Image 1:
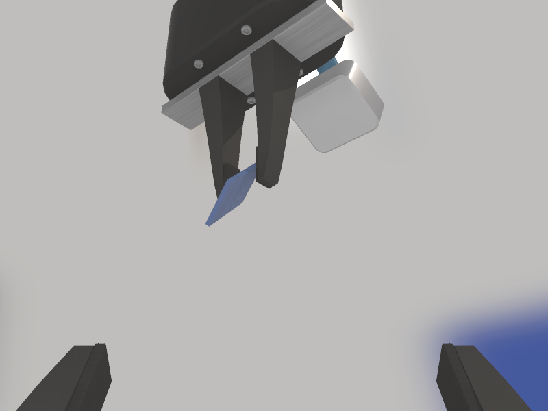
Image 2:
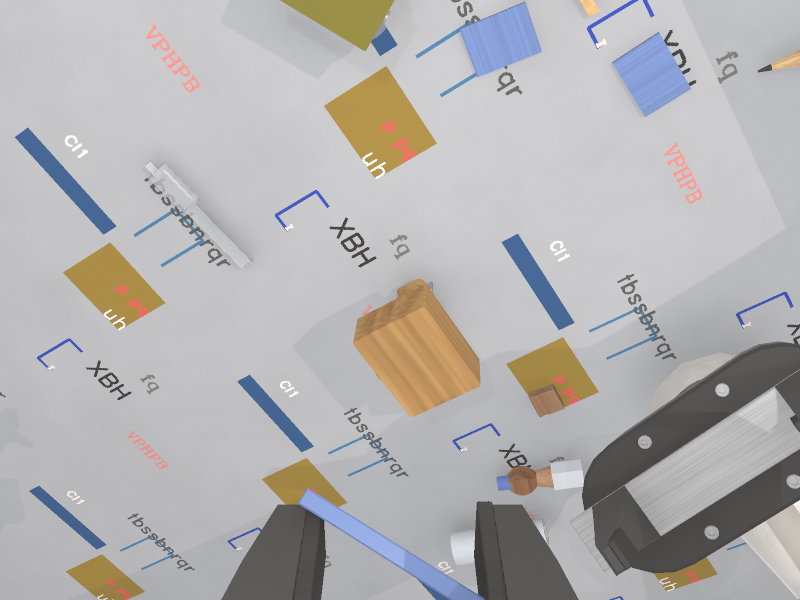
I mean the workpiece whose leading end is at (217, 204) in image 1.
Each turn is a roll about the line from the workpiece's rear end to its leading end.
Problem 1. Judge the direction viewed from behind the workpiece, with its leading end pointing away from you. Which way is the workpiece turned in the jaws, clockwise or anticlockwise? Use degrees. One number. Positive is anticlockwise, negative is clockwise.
-31
